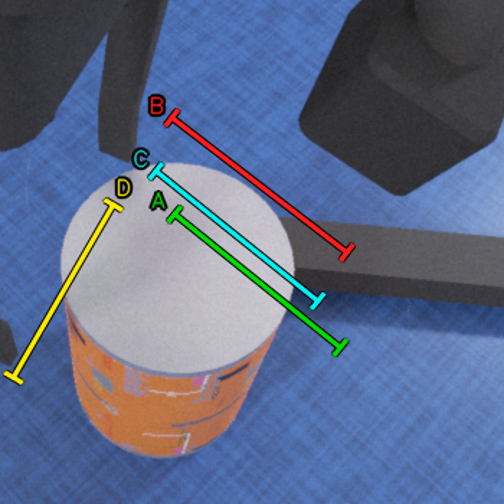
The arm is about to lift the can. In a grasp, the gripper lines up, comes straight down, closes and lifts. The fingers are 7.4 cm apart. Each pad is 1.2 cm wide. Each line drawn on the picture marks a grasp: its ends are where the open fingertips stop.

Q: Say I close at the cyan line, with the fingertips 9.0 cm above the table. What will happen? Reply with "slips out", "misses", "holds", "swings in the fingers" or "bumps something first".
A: slips out
